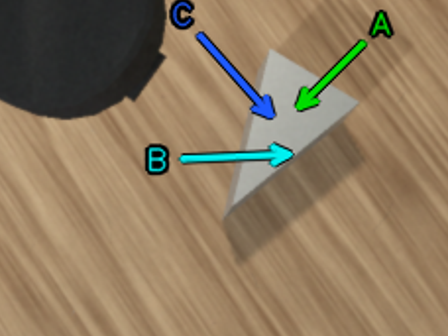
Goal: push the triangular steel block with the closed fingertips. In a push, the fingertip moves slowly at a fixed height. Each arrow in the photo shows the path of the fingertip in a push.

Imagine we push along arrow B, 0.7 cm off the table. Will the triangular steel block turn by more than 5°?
Yes
